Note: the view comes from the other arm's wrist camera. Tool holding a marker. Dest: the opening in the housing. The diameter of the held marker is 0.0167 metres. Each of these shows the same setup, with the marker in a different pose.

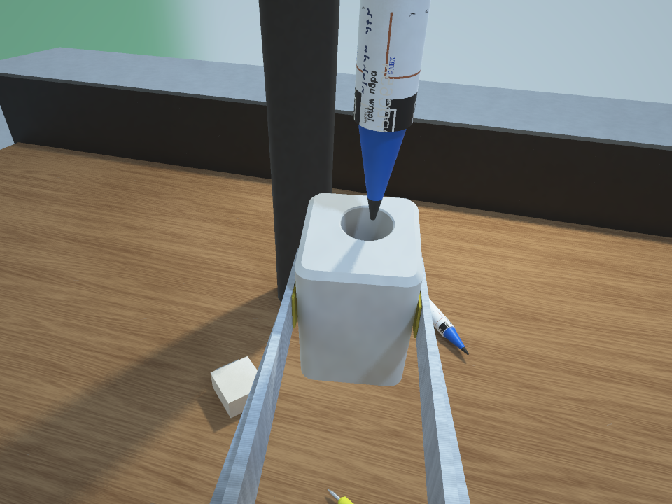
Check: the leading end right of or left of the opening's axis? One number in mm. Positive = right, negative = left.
+1.8
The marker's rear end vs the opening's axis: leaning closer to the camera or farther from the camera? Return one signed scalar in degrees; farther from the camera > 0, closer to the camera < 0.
+2
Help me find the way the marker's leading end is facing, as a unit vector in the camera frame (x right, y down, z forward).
[-0.03, 0.76, 0.65]
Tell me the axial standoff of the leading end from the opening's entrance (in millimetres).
1.7

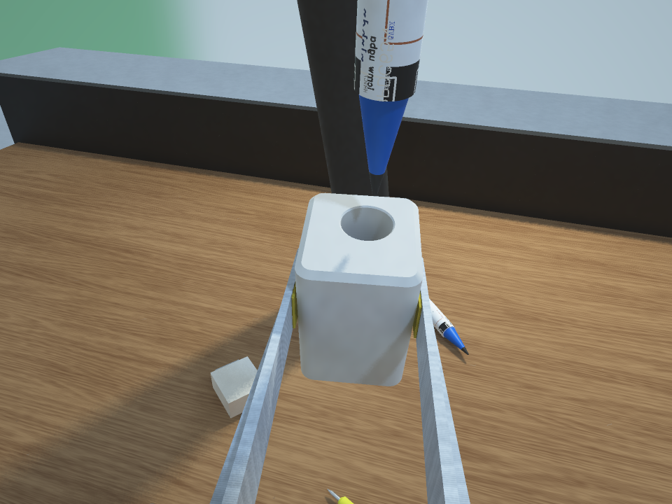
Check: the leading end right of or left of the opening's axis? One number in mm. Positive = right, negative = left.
+1.7
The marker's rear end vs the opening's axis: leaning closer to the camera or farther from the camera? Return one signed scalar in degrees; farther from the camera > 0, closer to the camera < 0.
0
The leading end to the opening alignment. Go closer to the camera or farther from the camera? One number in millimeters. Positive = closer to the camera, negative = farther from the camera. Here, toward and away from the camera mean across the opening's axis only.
+3.1
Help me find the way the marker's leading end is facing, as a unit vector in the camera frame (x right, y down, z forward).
[-0.02, 0.73, 0.68]
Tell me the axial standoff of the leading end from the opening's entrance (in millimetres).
9.6

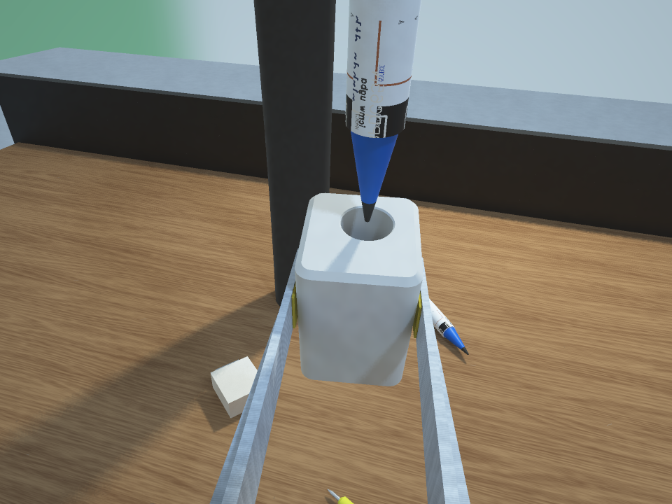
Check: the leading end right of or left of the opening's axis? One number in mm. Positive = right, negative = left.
0.0
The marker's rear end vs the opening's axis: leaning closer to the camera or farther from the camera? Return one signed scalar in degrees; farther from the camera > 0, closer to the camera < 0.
0
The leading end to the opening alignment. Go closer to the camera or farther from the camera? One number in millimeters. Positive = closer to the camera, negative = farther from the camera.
0.0
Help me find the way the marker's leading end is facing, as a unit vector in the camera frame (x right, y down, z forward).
[-0.02, 0.73, 0.68]
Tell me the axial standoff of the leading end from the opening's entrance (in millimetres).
0.8

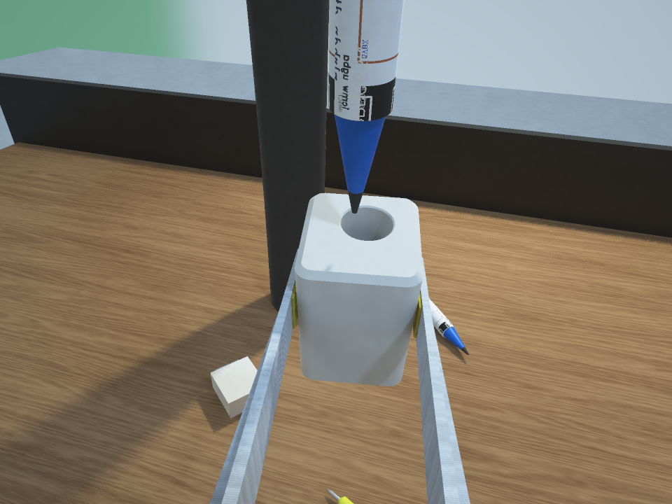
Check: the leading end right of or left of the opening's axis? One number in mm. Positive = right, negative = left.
-4.2
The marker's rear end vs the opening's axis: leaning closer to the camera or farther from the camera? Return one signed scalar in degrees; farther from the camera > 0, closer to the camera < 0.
0
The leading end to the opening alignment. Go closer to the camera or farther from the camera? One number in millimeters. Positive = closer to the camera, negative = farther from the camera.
-5.1
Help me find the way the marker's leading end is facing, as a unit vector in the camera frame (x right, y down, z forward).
[-0.02, 0.73, 0.68]
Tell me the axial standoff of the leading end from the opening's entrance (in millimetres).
7.9

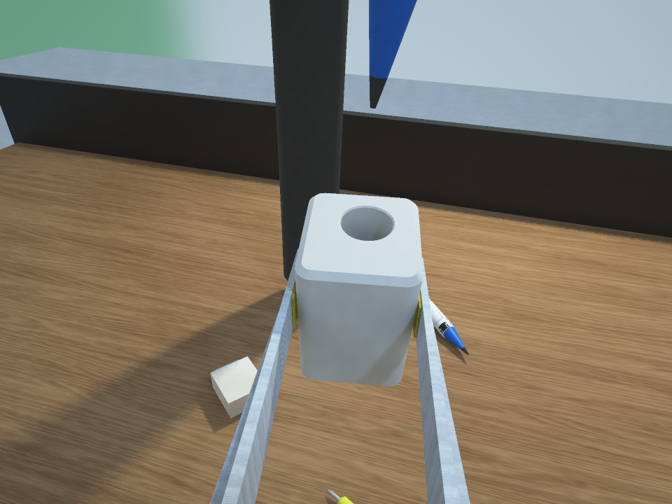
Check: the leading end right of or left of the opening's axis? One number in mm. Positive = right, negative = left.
-1.0
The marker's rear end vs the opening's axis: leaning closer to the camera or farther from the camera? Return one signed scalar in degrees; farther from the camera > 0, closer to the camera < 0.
+5
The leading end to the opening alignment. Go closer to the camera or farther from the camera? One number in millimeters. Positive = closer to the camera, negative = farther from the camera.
+1.4
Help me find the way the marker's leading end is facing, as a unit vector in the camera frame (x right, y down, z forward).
[-0.13, 0.78, 0.61]
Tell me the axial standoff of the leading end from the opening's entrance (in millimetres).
39.6

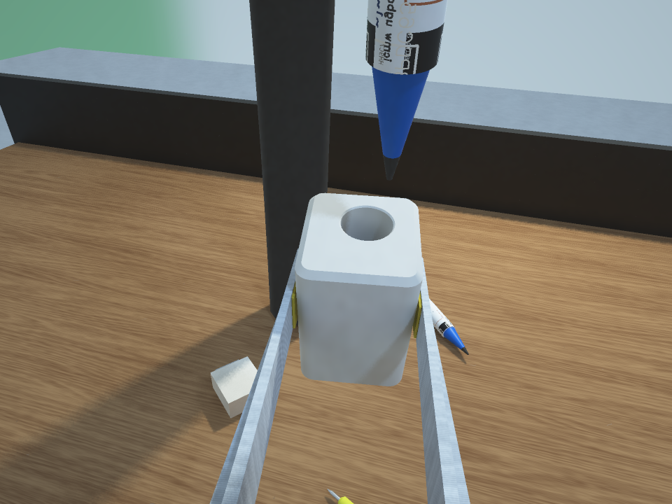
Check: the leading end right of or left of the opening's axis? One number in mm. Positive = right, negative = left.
+5.5
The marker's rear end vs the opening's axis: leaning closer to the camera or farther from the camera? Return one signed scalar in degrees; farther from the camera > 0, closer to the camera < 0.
-4
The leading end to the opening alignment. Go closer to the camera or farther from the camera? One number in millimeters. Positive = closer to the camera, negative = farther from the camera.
-6.7
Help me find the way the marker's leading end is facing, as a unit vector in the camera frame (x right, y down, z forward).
[0.00, 0.69, 0.73]
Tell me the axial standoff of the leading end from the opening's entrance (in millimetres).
22.2

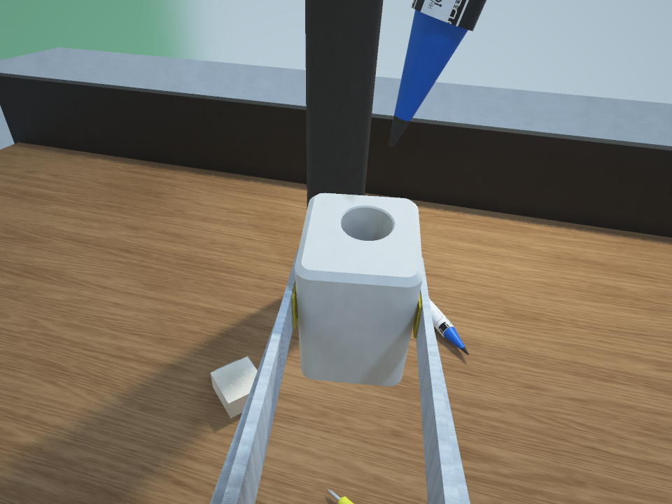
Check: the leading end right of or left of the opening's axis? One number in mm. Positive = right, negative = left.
+5.1
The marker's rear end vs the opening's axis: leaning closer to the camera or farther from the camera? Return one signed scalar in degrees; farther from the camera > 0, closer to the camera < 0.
+11
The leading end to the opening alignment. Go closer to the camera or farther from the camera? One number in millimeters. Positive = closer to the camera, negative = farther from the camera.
+1.5
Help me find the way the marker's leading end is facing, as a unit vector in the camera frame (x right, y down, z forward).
[-0.31, 0.79, 0.52]
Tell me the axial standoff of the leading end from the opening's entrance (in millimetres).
28.2
